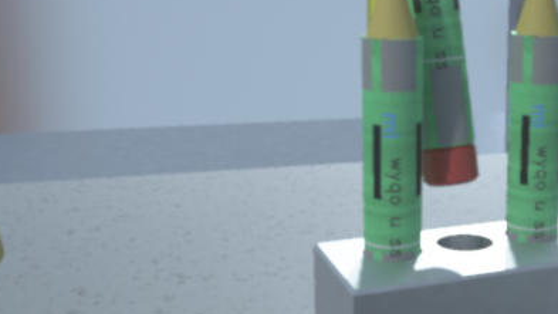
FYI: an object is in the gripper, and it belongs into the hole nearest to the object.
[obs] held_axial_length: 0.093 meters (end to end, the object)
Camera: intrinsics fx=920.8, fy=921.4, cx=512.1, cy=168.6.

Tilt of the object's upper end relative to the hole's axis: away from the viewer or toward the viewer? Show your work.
If it were straight, the object would be seen about 75° from end-on
It's seen about 82° from end-on
Its upper end leans 82 - 75 = 7° away from the viewer, so its bottom points toward the viewer
Answer: away
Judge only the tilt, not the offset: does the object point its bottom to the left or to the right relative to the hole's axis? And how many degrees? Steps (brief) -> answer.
Bottom at (451, 182)
30 mm back along its center line: (437, 58)
If it were straight, that would be at (453, 58)
The difference has a component of 16.6 px to the left
At about 4.25 px/mm, that's 16.6 / 4.25 = 3.9 mm
Its upper end leans asin(3.9 / 30) = 7° that way, so its bottom points to the right
Answer: 7° right
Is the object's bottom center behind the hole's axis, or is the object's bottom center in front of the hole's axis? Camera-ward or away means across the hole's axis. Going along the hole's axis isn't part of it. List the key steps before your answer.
Bottom at (451, 182), hole at (464, 242)
Gap along the axis ≈ 14.3 mm
Pushed straight in, it lands at (451, 238)
Its miss has a component of 3.5 px away from the viewer
Scale that way ≈ 1.31 px/mm
Offset = 3.5 / 1.31 = 2.7 mm
Answer: behind
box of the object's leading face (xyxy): [428, 178, 475, 186]
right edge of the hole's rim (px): (494, 242)
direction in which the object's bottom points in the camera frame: [0.11, 0.99, 0.13]
